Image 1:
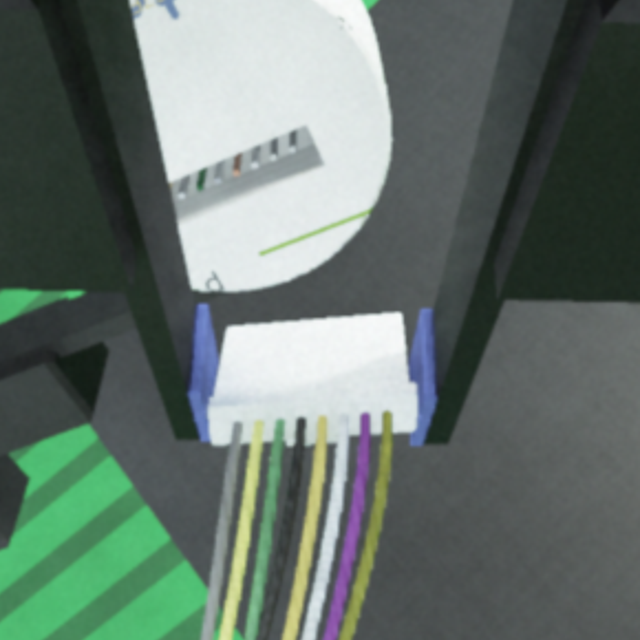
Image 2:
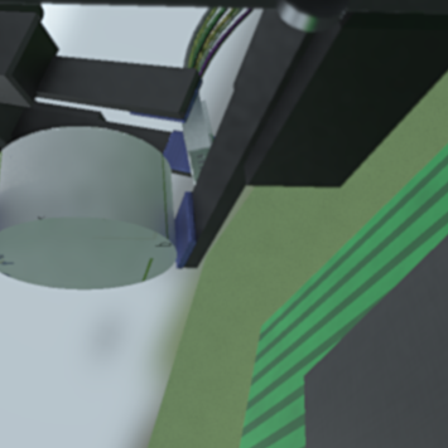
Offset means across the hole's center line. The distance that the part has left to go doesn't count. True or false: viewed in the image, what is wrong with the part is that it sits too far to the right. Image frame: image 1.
True
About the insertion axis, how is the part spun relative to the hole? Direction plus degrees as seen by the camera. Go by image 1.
CW 17.3°
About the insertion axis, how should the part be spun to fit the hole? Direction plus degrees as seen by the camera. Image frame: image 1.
CCW 17.3°
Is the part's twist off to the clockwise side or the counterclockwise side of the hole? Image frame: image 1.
clockwise
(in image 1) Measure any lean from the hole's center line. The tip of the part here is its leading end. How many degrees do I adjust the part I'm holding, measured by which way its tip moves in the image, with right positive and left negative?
-2.5°
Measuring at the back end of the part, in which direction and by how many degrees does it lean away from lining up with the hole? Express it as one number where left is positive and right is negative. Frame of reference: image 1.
+2.5°
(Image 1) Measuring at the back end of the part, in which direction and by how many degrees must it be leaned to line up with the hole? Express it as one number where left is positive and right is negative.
-2.5°
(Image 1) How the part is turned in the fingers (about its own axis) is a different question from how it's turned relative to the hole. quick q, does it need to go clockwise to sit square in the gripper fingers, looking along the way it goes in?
yes
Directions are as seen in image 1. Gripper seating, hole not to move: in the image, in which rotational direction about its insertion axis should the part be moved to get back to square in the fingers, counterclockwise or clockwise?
Clockwise
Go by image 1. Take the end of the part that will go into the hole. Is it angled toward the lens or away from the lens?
Away from the lens
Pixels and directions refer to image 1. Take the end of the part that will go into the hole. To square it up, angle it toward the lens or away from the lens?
Toward the lens
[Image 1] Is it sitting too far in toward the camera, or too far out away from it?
Too far out away from it
